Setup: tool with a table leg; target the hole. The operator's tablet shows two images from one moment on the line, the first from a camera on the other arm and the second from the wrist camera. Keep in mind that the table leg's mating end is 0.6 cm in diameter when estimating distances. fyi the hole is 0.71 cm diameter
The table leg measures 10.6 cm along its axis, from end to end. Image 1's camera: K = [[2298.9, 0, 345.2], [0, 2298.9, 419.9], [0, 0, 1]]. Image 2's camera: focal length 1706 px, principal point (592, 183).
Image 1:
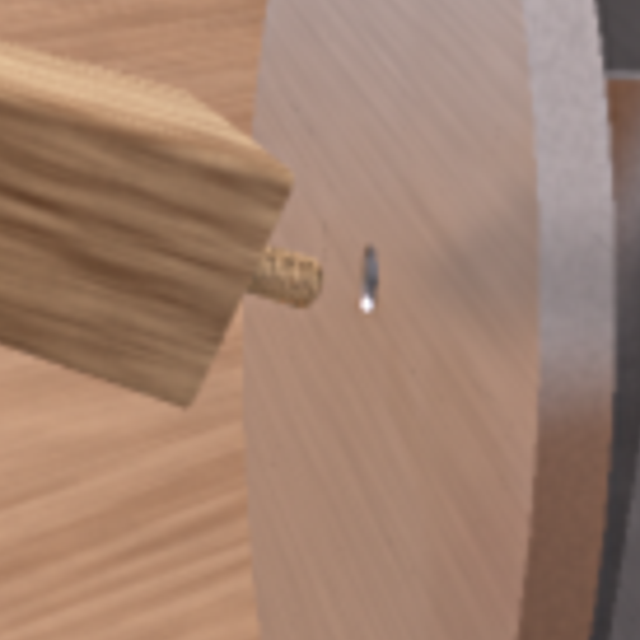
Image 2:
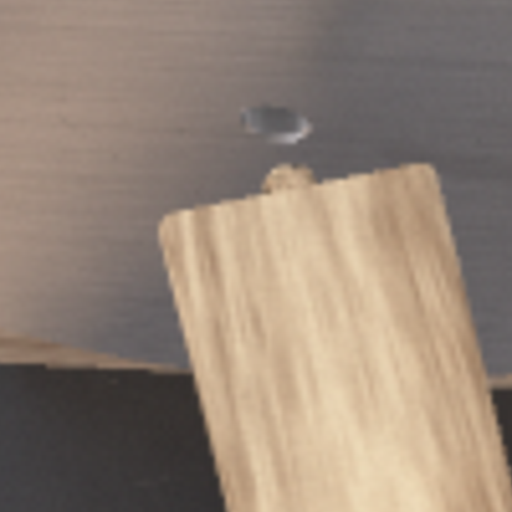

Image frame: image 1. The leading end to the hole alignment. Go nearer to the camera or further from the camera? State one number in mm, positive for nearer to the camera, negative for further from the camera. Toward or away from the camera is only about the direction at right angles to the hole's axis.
-2.5

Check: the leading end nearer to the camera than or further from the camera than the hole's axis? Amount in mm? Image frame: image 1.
2.5 mm nearer

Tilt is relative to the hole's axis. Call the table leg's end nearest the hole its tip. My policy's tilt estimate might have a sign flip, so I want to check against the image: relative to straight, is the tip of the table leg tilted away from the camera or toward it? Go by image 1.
The tip is tilted away from the camera.

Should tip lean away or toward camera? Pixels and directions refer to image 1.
toward

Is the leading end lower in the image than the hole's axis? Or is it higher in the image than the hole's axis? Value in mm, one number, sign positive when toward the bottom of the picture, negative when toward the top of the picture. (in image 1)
0.9

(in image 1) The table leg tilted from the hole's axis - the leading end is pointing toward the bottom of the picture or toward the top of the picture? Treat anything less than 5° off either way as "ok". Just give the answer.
down
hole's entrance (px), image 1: (369, 276)
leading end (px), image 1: (308, 284)
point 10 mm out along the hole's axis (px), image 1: (284, 275)
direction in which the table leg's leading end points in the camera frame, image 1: [0.76, 0.20, 0.62]
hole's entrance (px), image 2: (274, 123)
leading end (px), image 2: (289, 184)
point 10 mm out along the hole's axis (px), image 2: (262, 201)
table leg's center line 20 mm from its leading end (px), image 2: (319, 305)
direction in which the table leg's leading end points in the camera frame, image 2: [-0.28, -0.62, 0.73]
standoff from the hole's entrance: 7.7 mm
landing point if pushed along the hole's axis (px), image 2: (298, 125)
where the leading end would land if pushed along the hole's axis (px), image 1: (374, 285)
